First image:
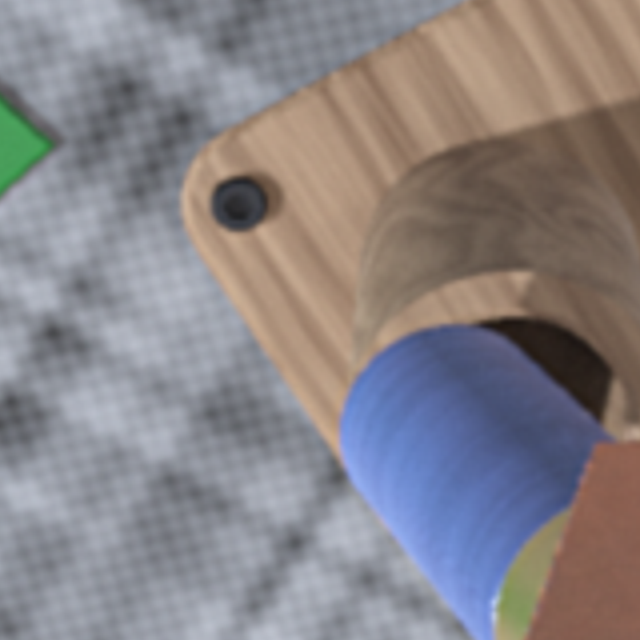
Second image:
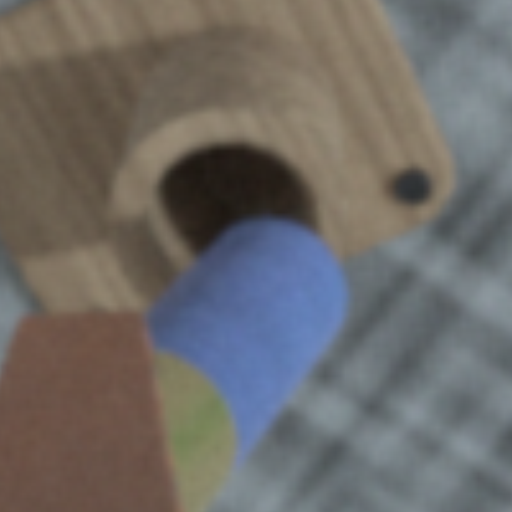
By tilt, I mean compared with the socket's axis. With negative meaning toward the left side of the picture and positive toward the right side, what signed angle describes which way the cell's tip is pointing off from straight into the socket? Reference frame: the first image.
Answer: -18.2°

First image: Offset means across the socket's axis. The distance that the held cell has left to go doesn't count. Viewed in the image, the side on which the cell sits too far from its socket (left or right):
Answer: Left

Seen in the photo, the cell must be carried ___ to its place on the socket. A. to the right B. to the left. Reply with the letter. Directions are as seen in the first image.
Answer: A

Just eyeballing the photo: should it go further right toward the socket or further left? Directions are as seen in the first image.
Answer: It should go further right.

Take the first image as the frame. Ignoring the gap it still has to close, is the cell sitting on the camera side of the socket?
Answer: Yes

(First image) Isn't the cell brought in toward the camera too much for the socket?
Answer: Yes

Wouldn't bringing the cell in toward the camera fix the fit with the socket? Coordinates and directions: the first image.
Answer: No
